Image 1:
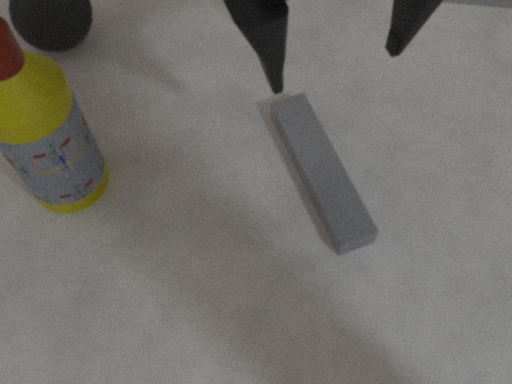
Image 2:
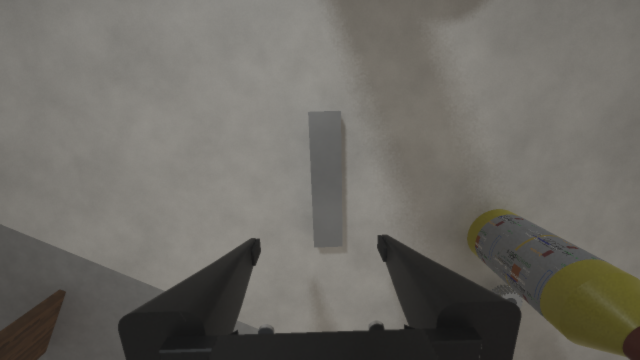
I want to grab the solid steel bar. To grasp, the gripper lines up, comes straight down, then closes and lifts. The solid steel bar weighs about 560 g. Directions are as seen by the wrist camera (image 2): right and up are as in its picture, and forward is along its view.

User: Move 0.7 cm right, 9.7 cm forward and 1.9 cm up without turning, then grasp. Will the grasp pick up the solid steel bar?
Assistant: Yes.

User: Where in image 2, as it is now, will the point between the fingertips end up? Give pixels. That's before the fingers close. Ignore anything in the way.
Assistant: (326, 200)
